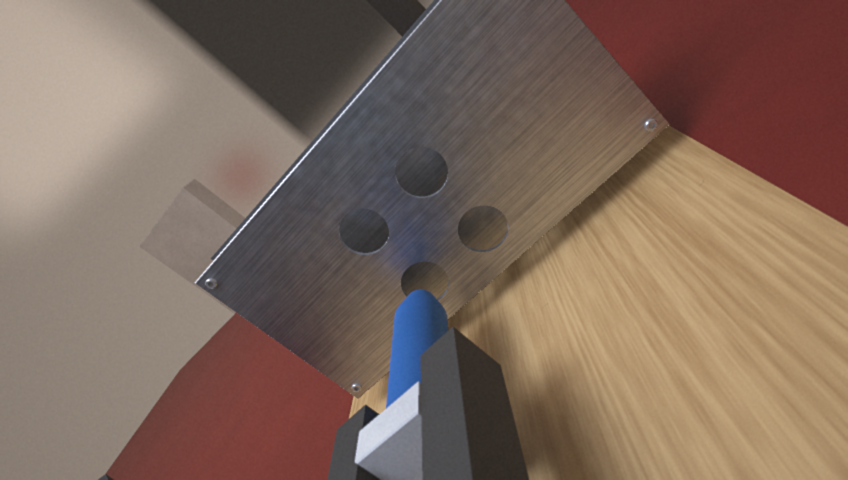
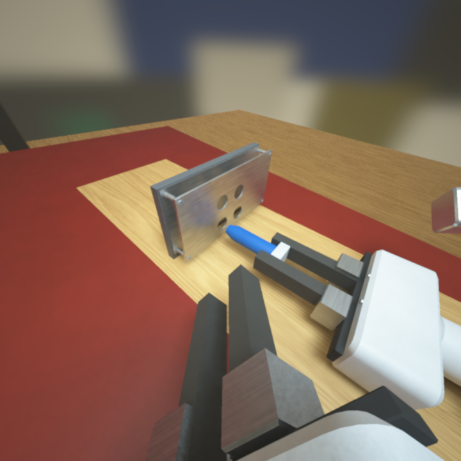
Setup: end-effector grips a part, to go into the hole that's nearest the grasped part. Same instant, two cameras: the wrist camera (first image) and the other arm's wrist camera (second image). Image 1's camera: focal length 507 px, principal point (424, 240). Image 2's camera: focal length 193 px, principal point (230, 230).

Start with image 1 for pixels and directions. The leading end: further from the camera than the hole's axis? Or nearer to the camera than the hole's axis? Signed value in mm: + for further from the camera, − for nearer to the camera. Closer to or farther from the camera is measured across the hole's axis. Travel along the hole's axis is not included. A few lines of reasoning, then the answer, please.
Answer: Image 1: leading end at (421, 302), hole at (424, 283)
Image 2: leading end at (228, 229), hole at (222, 223)
Let g be the gap along the axis, d the offset away from image 1's camera, and s the offset to the right in image 1
s ≈ -1.6 mm
In image 1 it looks 8.0 mm out along the axis: 0.48 g + 0.88 d + 0.01 s = 8.0
In image 2 it looks 10.8 mm out along the axis: 0.87 g + 0.01 d + 0.49 s = 10.8
Solving: g = 13.3 mm, d = 1.9 mm
Final answer: 1.9
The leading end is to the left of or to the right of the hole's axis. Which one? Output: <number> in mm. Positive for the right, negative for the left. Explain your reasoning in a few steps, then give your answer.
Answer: Leading end at (421, 302), hole at (424, 283)
Gap along the axis ≈ 13.4 mm
Pushed straight in, it lands at (421, 287)
Its miss has a component of 3.8 px to the left
Scale that way ≈ 2.3 px/mm
Offset = 3.8 / 2.3 = 1.7 mm
Final answer: -1.7
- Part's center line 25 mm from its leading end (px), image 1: (420, 338)
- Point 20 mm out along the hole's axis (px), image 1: (425, 307)
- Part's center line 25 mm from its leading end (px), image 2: (243, 237)
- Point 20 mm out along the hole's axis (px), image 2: (233, 230)
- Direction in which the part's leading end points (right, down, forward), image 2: [-0.78, -0.44, 0.45]
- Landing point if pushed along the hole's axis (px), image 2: (221, 224)
